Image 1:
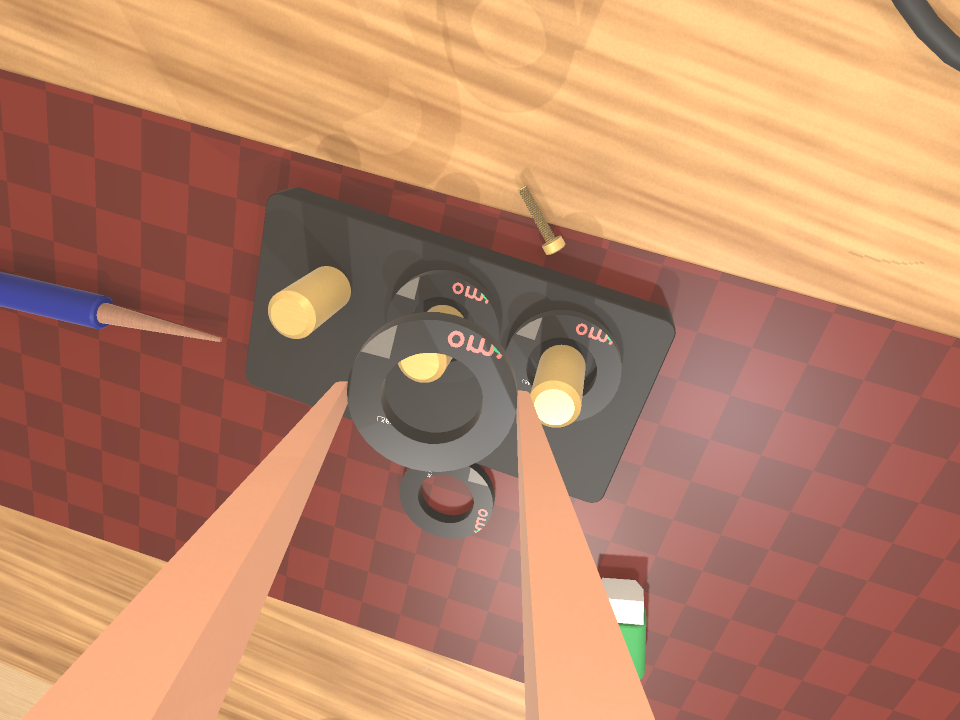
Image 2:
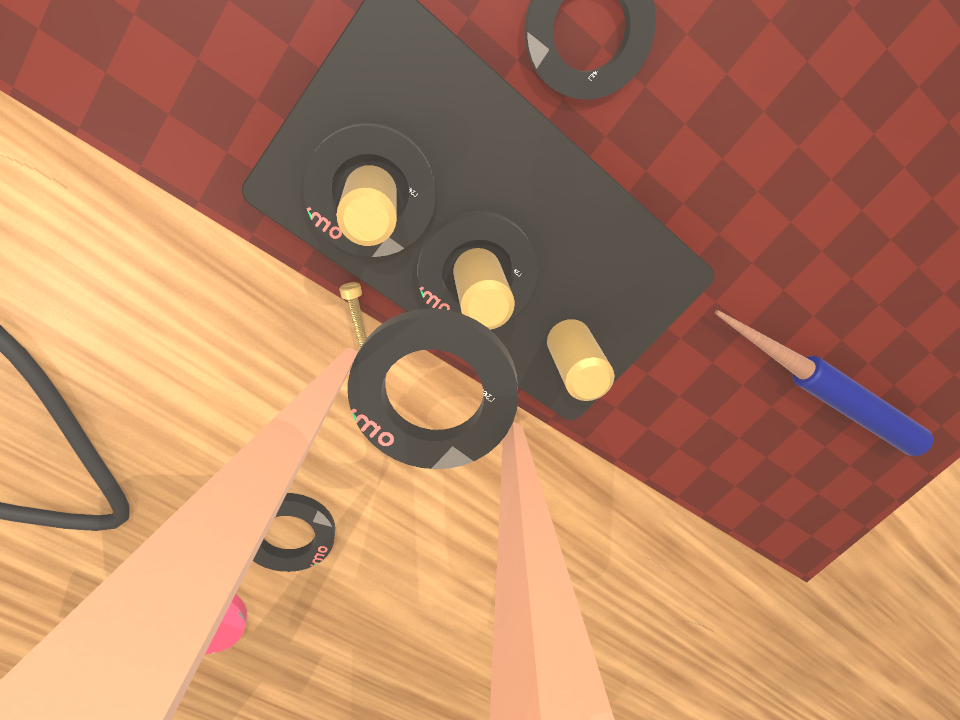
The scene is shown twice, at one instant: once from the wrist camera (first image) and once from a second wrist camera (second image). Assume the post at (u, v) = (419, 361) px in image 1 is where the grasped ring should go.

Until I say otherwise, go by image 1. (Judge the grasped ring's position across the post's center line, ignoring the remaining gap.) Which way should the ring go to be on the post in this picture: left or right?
left
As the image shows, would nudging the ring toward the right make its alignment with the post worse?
Yes
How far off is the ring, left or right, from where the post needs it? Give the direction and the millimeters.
15 mm right
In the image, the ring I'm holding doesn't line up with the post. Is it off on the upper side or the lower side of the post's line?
upper
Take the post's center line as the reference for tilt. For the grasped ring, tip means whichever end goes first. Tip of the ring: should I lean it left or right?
Right.
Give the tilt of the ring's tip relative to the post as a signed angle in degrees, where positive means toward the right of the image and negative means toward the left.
-9°
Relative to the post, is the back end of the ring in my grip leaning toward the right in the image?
Yes
